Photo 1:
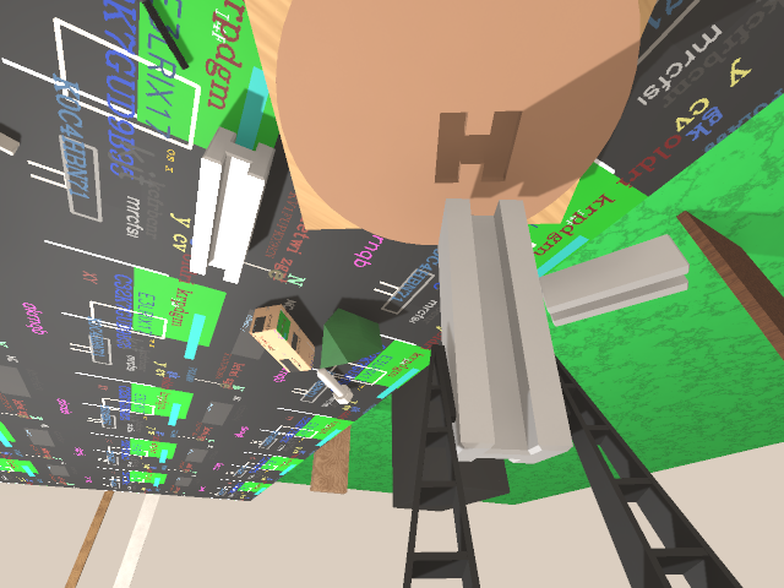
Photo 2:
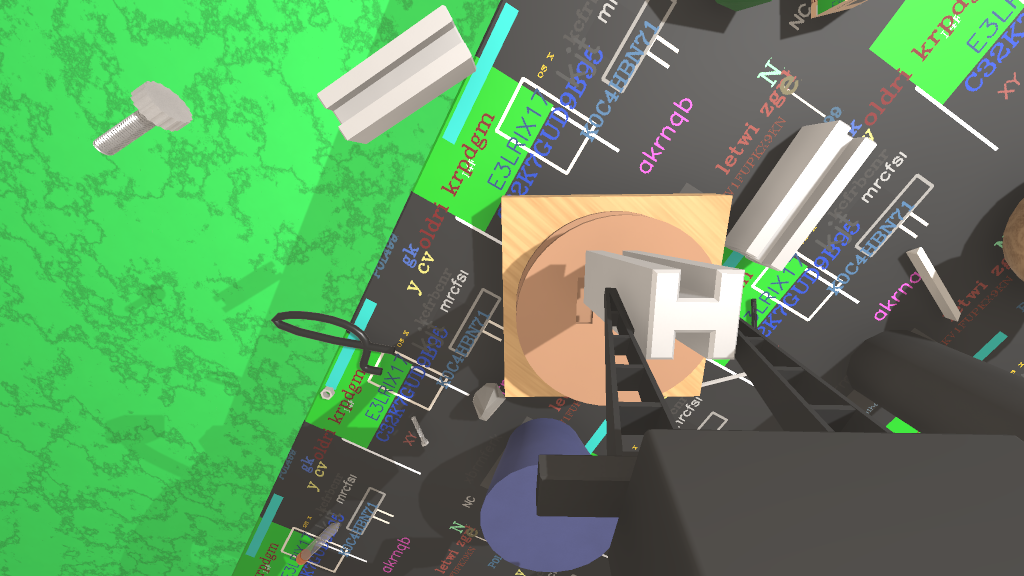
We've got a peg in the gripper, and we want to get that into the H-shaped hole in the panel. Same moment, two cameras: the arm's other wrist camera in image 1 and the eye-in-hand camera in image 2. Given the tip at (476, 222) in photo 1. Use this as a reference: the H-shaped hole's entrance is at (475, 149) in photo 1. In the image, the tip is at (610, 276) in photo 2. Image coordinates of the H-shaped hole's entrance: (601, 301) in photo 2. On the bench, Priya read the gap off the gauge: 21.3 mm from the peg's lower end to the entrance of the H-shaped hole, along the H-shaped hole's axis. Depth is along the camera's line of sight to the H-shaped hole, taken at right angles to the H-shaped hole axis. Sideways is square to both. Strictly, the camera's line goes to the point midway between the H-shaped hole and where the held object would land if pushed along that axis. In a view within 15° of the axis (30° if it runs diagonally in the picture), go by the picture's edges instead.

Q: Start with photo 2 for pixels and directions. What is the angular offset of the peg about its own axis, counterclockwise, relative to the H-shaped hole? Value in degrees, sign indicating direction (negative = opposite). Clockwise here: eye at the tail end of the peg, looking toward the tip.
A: -1

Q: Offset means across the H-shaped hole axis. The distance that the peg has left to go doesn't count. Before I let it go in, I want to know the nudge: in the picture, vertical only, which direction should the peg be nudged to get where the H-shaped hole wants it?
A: Down

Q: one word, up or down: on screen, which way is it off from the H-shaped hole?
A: up

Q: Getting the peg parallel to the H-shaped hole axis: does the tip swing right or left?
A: right

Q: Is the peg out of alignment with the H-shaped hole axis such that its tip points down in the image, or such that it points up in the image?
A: down

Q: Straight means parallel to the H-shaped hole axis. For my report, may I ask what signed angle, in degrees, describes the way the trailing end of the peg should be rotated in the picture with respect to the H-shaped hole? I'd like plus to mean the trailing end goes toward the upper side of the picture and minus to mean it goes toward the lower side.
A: -8°
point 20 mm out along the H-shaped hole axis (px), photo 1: (482, 176)
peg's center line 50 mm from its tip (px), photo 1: (488, 323)
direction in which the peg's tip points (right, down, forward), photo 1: [0.03, -0.86, 0.51]
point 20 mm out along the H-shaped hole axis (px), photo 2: (608, 311)
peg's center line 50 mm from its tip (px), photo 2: (642, 291)
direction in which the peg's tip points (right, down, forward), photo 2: [-0.04, -0.17, 0.99]
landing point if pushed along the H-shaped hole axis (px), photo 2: (602, 267)
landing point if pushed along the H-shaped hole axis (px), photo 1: (469, 193)

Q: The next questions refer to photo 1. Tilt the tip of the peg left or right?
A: Left
